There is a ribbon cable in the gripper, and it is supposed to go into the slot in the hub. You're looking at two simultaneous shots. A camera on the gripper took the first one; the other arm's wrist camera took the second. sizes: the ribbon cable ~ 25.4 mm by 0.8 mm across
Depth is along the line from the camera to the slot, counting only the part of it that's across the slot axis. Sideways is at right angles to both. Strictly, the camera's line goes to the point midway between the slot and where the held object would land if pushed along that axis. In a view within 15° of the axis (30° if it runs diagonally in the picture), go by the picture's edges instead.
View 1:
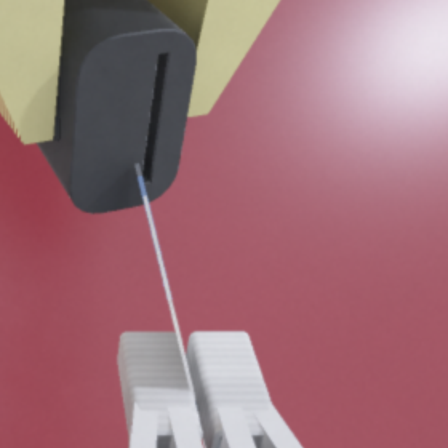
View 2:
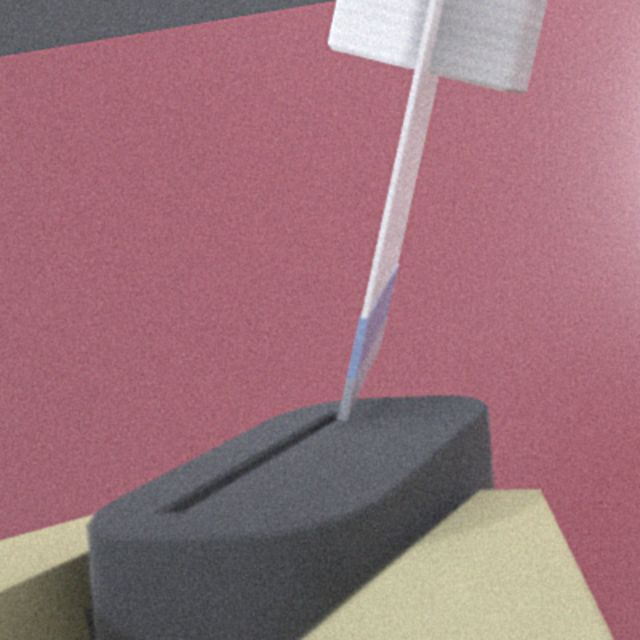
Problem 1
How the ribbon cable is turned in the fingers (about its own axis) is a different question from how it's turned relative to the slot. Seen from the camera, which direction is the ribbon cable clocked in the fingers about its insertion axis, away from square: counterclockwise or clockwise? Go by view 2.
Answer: counterclockwise
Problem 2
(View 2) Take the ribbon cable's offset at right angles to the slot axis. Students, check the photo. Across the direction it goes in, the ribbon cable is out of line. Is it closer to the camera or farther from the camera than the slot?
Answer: Farther
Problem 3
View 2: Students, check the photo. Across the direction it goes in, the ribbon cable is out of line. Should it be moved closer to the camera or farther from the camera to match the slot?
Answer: Closer
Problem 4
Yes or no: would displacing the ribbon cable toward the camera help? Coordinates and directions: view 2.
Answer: Yes
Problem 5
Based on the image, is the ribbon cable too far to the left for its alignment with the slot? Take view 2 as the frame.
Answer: No
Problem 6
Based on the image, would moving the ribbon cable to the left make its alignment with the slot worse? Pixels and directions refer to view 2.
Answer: No
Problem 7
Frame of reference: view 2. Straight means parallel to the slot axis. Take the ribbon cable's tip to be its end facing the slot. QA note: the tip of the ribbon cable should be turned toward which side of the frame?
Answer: Right
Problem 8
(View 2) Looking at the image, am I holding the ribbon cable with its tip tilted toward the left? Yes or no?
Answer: Yes
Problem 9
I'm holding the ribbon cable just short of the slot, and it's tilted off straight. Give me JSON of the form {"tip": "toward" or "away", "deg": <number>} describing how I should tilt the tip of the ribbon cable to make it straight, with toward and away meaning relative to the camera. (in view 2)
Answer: {"tip": "toward", "deg": 9}
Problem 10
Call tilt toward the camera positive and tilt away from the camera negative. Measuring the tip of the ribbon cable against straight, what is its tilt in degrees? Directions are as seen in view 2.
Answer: -9°
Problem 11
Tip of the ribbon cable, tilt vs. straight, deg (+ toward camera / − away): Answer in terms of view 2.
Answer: -9°
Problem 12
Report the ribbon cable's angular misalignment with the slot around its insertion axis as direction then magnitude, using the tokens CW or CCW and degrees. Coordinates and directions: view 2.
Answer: CCW 17
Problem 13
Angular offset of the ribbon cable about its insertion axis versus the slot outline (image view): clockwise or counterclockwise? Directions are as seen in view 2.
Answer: counterclockwise
